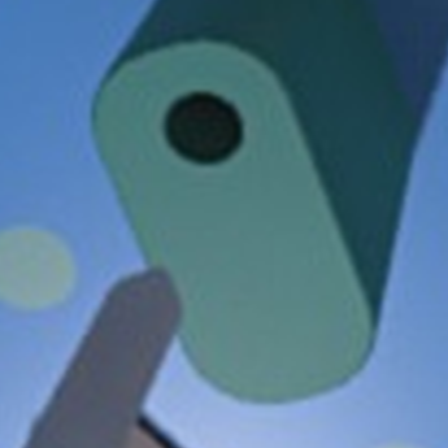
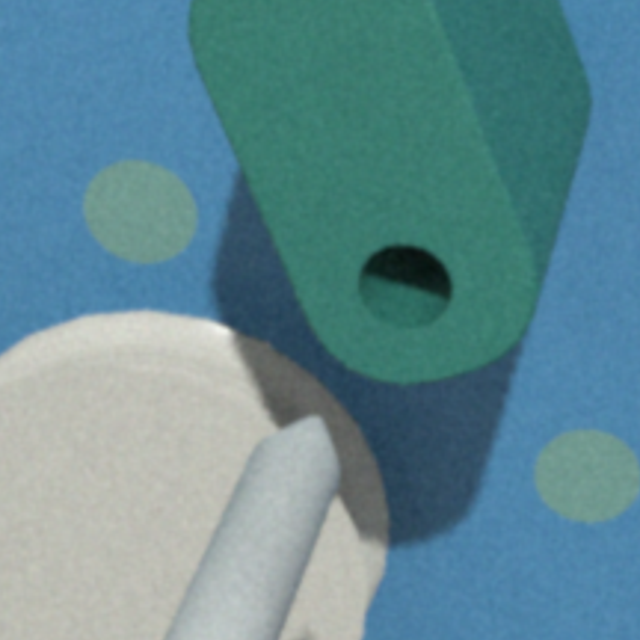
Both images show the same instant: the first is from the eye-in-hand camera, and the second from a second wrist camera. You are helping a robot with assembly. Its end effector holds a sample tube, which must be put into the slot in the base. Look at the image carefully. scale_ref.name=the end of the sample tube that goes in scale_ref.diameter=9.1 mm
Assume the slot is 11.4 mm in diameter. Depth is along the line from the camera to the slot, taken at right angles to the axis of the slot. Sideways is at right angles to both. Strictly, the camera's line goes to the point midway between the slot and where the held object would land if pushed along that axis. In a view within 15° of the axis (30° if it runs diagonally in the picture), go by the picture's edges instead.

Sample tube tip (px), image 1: (160, 274)
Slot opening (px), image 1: (203, 128)
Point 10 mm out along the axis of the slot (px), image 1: (187, 161)
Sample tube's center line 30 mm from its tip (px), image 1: (90, 417)
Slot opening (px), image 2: (405, 286)
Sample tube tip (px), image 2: (313, 425)
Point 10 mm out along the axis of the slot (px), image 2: (388, 325)
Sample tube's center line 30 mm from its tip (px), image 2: (234, 610)
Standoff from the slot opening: 35.9 mm
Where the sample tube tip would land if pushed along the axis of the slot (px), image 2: (385, 270)
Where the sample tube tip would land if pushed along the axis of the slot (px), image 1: (221, 142)
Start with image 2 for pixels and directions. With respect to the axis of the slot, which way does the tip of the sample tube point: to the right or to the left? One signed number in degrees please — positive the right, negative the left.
-1
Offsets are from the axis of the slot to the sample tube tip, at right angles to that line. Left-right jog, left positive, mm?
-3.0 mm
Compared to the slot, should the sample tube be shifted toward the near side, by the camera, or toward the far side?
Toward the far side, 0.9 mm.
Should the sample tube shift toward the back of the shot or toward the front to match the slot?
Toward the back
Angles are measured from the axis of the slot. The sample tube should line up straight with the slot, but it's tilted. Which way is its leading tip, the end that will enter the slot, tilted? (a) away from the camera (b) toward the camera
b
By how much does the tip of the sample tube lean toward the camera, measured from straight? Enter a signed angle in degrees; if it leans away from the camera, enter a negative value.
2°
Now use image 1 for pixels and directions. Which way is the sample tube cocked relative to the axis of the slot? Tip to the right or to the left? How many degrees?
Right, 1 degree
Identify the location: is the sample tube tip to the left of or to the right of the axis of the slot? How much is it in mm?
Right, 3.0 mm
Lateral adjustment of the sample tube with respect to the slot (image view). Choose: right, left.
Left
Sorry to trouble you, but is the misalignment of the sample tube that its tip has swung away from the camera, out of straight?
Yes
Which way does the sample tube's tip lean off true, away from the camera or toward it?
Away
